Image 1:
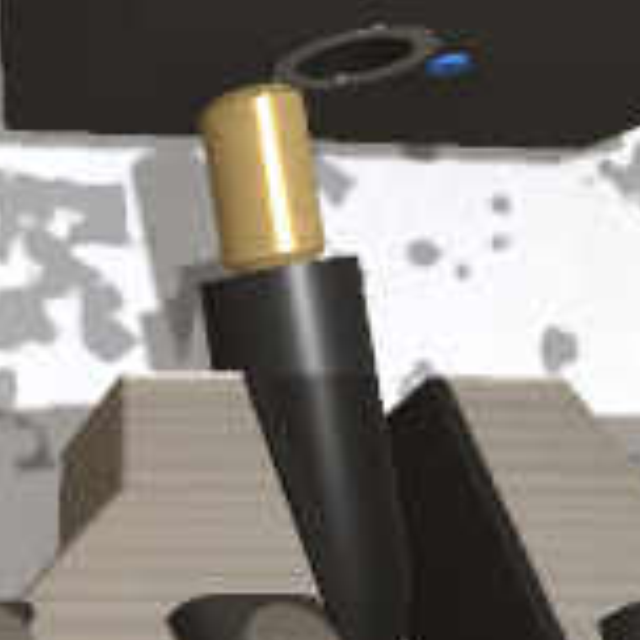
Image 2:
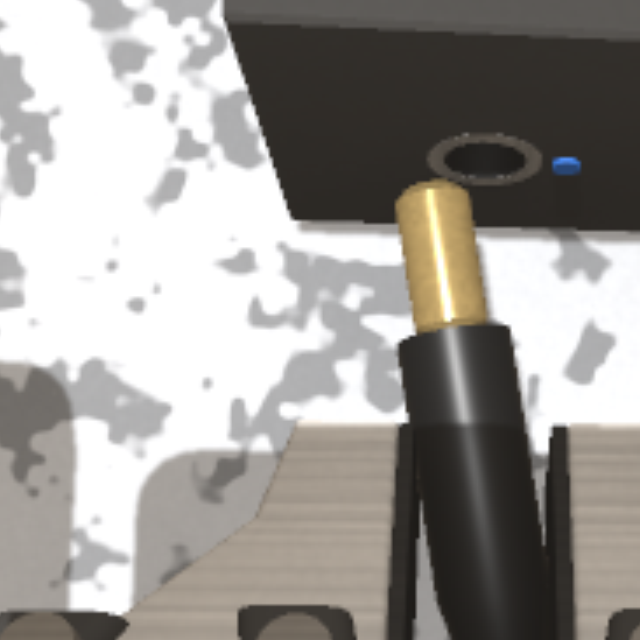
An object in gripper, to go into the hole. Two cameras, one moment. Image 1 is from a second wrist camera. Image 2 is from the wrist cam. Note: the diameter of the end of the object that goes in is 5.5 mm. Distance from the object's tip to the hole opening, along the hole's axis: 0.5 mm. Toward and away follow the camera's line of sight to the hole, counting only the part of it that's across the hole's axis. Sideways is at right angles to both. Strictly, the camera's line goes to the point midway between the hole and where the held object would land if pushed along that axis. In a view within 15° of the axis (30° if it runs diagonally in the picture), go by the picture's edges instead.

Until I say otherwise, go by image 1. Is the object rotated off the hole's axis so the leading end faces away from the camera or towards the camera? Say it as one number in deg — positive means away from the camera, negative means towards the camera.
-10

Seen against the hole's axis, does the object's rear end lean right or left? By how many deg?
4° right

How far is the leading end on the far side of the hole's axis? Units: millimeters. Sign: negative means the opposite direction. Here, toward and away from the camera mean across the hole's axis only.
0.9

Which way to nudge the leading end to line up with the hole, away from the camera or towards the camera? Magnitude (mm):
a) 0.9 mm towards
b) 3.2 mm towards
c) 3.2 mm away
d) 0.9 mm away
a

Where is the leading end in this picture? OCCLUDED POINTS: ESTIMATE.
[247, 93]

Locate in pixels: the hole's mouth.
[353, 58]

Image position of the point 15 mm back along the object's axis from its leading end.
[286, 335]

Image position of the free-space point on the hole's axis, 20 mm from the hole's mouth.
[379, 397]

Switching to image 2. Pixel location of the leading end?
[430, 189]

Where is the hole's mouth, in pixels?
[485, 160]

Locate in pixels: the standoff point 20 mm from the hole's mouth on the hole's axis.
[482, 441]

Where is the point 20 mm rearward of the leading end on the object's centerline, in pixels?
[472, 457]

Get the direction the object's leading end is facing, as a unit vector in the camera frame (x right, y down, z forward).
[-0.15, -0.99, 0.01]

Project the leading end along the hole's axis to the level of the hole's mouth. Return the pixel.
[430, 182]

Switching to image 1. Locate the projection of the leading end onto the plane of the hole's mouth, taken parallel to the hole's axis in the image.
[247, 85]

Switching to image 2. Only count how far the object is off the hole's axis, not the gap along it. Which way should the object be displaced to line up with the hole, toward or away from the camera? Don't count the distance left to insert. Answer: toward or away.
toward

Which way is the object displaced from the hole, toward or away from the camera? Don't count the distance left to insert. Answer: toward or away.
away
